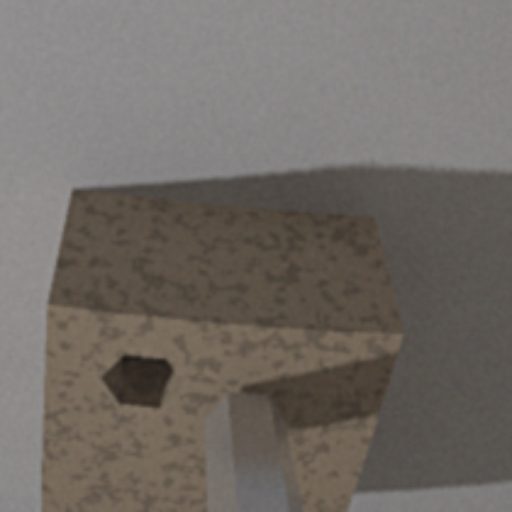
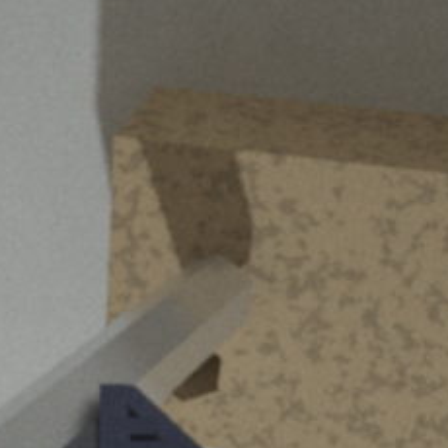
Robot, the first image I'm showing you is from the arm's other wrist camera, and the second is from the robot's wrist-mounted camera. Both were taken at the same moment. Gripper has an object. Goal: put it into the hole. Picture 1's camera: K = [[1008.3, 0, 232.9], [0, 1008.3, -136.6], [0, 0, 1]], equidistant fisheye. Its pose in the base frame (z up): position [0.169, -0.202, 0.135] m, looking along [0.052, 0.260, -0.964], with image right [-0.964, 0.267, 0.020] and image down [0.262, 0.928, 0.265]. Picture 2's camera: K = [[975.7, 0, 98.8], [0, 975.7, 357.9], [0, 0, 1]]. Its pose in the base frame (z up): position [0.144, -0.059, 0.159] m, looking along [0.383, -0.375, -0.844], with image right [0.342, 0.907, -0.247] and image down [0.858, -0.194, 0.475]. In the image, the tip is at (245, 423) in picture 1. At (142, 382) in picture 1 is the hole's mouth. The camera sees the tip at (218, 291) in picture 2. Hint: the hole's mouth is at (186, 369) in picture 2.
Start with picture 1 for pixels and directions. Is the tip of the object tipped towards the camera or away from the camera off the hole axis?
away
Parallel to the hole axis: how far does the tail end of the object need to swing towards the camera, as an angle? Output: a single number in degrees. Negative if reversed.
-18
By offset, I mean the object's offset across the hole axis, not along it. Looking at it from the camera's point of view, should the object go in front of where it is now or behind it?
front
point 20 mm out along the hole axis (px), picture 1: (134, 486)
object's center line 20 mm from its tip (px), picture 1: (253, 496)
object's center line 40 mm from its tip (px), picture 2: (63, 422)
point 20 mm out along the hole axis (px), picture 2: (160, 439)
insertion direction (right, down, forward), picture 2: [0.25, -0.48, 0.84]
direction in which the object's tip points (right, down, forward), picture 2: [0.53, -0.42, 0.74]
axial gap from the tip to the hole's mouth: 3 mm
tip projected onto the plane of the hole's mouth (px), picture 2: (221, 283)
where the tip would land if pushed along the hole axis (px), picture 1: (244, 409)
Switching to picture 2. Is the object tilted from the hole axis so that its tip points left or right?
right
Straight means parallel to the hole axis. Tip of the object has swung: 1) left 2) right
2
